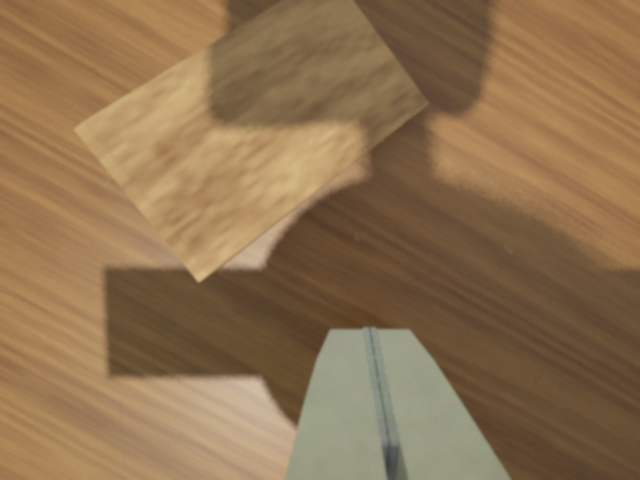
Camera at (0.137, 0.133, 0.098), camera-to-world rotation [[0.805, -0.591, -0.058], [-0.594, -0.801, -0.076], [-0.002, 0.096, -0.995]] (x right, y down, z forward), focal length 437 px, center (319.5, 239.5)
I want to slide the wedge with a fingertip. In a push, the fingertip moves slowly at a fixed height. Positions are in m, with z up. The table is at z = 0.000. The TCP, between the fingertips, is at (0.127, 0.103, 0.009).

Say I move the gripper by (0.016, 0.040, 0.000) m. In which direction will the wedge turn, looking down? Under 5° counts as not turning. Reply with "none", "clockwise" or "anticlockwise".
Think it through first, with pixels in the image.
The push goes from (368, 342) to (317, 137).
In the image, it goes mostly up.
The center of mass is at (245, 141).
The push's line passes right of the center of mass.
Pushing up, right of the center of mass, turns it counterclockwise.
Answer: anticlockwise
